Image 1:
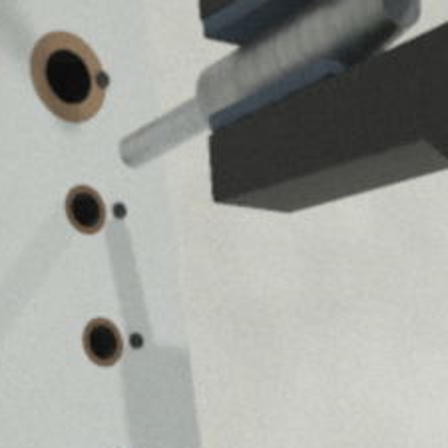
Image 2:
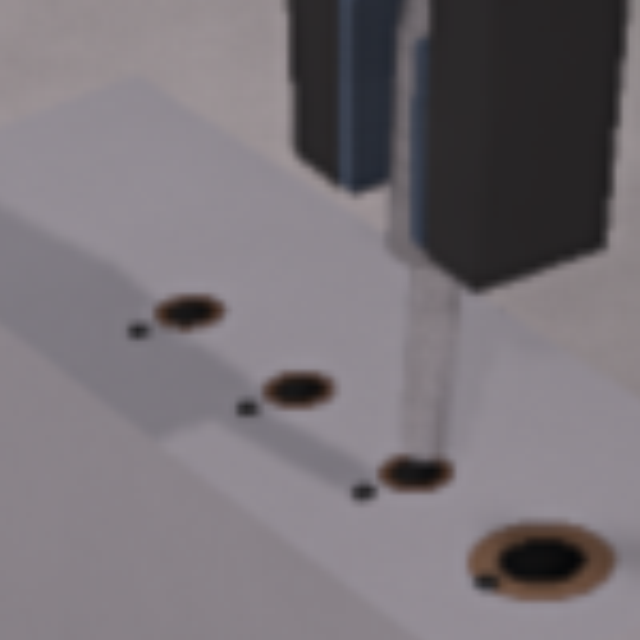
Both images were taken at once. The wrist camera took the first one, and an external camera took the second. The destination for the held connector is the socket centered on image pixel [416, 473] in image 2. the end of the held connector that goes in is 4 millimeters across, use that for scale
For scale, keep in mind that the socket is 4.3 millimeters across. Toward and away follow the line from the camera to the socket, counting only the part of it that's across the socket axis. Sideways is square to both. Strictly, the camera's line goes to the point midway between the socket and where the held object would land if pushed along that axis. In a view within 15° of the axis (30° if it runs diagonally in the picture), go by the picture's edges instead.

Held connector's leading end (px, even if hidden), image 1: (129, 153)
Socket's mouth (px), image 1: (85, 209)
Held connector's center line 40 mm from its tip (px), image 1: (371, 17)
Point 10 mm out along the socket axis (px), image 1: (136, 186)
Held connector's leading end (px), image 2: (424, 449)
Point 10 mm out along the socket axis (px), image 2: (417, 364)
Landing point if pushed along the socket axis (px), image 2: (423, 513)
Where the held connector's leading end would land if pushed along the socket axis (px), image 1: (100, 168)
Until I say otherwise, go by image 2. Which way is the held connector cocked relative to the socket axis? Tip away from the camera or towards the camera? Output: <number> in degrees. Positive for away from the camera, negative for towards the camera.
-1
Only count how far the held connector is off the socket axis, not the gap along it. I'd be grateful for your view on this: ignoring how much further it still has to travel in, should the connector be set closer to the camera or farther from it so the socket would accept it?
farther
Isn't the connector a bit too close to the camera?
Yes
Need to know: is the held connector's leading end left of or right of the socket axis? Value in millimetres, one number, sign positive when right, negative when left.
0.6
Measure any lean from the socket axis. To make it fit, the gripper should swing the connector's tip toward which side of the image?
Right
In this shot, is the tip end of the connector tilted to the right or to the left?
It's tilted to the left.
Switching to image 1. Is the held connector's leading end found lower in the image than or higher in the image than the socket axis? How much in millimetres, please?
Higher, 3.6 mm
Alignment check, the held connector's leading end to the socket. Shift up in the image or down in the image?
Down
